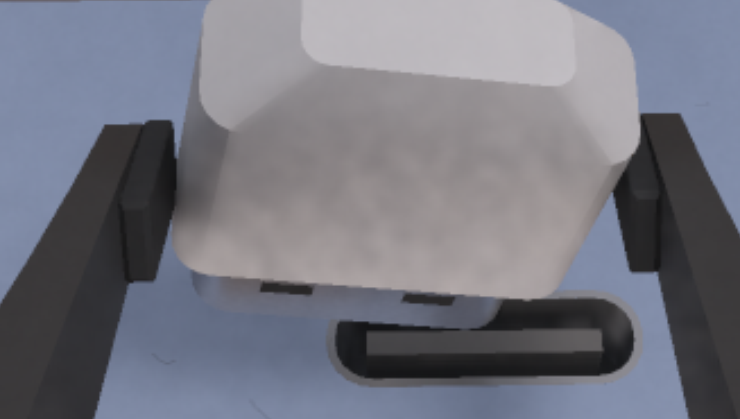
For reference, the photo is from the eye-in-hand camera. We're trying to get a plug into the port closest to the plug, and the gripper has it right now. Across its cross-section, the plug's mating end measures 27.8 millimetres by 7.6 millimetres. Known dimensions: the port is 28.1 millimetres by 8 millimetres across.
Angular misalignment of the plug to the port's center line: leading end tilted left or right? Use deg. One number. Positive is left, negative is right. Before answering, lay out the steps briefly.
Leading end at [347, 282]
30 mm back along its center line: [412, 105]
If it were straight, that would be at [341, 105]
The difference has a component of 70.9 px right
At about 13.16 px/mm, that's 70.9 / 13.16 = 5.4 mm
Its tail end leans asin(5.4 / 30) = 10° that way, so its leading end points left
Final answer: 10
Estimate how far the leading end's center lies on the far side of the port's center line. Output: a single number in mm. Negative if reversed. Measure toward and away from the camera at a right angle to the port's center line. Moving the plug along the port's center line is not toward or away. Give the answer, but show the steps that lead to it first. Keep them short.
Leading end at [347, 282], port at [484, 338]
Gap along the axis ≈ 12.1 mm
Pushed straight in, it lands at [349, 340]
Its miss has a component of 6.9 px towards the camera
Scale that way ≈ 9.75 px/mm
Offset = 6.9 / 9.75 = 0.7 mm
Final answer: -0.7
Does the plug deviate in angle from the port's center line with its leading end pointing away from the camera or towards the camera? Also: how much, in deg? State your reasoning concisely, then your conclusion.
If it were straight, the plug would be seen about 26° from end-on
It's seen about 28° from end-on
Its tail end leans 28 - 26 = 2° away from the camera, so its leading end points towards the camera
Final answer: 2° towards
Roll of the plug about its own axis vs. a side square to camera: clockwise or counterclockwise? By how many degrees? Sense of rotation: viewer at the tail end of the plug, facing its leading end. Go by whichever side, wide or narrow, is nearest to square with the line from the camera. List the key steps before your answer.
Across its leading end, its midline runs from [192, 270] to [499, 294]
Square to the camera, that would run from [201, 229] to [494, 336]
So it's rolled about 18° counterclockwise
Final answer: 18° counterclockwise
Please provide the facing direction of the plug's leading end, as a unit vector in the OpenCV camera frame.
[-0.19, 0.53, 0.82]
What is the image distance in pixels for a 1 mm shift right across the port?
10.6
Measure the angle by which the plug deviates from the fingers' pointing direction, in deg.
56
